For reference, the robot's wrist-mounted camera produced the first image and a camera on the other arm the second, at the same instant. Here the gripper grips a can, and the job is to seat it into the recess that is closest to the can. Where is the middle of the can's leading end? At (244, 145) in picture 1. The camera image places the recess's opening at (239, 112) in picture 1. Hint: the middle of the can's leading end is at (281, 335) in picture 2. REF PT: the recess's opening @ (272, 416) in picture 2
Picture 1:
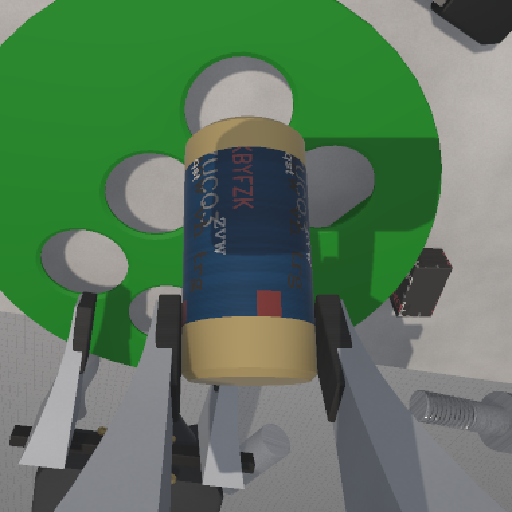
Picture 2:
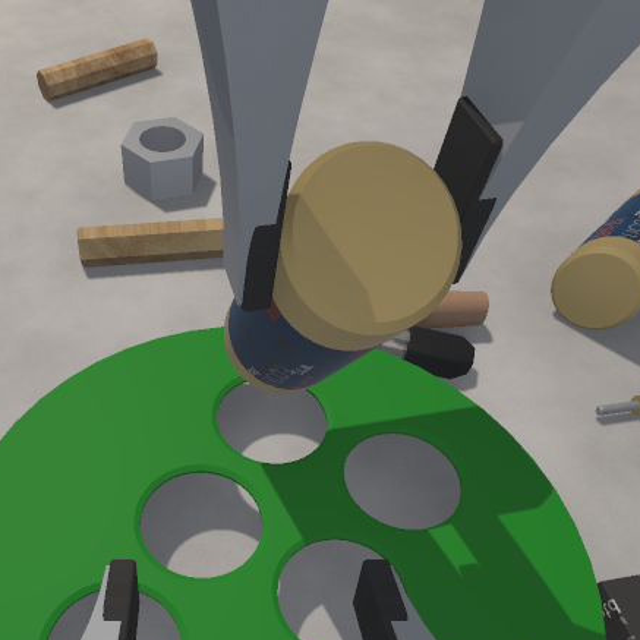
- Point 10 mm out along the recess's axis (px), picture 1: (240, 124)
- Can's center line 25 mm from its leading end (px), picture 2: (303, 311)
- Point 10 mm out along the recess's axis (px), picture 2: (275, 397)
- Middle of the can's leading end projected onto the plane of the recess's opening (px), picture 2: (268, 406)
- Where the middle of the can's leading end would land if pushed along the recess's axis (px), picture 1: (238, 101)
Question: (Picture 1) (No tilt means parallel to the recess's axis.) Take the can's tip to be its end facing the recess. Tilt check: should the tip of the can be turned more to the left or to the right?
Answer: left
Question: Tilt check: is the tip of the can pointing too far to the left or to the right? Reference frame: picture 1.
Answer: right
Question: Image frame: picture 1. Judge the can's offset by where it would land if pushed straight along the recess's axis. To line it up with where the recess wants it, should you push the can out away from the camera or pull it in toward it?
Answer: Push out
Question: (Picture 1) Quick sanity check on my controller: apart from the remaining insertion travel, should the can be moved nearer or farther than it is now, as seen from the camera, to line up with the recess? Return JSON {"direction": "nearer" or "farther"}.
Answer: {"direction": "farther"}
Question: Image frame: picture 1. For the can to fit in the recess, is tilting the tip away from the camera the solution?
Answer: Yes
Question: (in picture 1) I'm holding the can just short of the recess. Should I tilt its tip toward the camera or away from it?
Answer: Away from the camera.
